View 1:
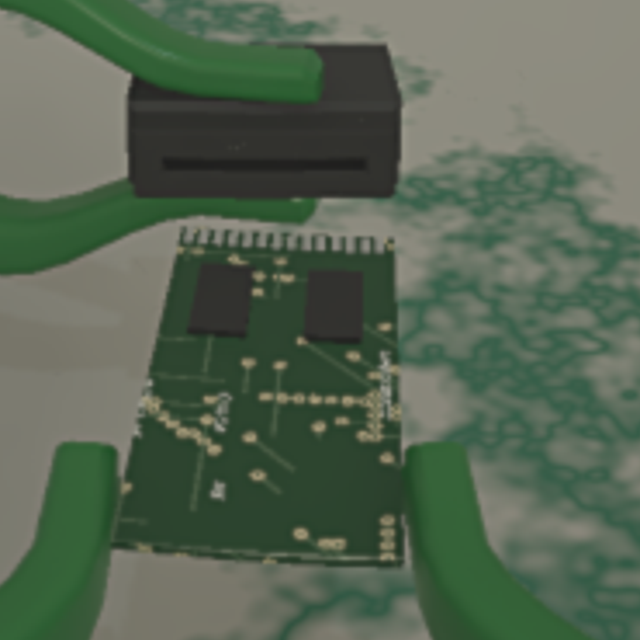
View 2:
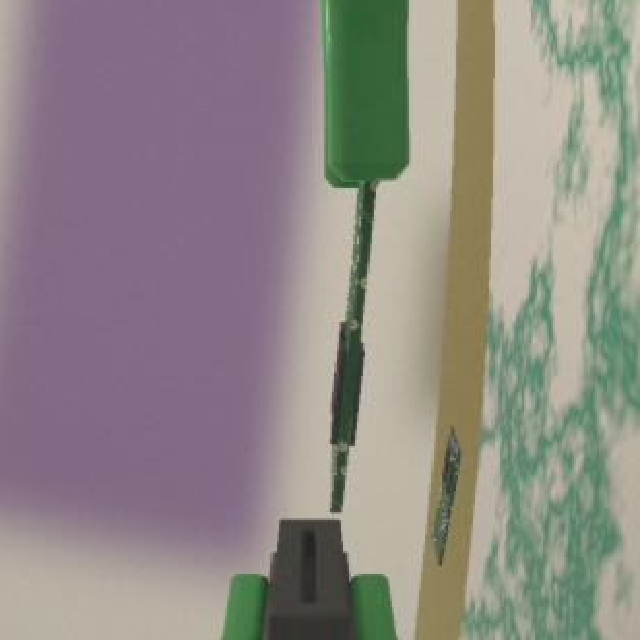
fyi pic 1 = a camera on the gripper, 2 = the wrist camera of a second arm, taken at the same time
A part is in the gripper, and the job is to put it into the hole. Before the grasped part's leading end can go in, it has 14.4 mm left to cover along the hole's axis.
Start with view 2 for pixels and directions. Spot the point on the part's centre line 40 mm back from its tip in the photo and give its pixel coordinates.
(360, 242)
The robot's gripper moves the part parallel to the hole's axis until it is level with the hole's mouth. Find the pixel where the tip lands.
(335, 553)
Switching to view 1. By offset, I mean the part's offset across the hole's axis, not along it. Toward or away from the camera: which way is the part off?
Away from the camera
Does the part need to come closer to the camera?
Yes.
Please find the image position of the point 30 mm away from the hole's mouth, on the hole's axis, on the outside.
(264, 264)
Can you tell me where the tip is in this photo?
(287, 237)
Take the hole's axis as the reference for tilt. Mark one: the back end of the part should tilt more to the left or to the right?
right
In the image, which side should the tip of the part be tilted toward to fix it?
Left
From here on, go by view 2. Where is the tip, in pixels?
(336, 476)
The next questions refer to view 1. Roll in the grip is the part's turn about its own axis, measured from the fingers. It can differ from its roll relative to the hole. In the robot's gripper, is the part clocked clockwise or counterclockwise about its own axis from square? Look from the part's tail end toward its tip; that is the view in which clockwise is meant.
clockwise
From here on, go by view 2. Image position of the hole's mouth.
(309, 561)
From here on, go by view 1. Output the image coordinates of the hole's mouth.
(264, 166)
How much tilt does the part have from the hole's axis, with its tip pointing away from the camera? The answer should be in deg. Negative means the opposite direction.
-5
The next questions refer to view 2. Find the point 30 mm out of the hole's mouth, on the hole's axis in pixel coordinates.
(309, 392)
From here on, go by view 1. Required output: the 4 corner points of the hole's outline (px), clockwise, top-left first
(163, 159), (365, 159), (364, 171), (163, 171)
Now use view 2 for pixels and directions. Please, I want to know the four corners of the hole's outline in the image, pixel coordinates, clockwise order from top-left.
(304, 528), (315, 528), (316, 601), (302, 601)
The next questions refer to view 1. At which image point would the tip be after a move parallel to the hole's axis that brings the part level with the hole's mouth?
(286, 192)
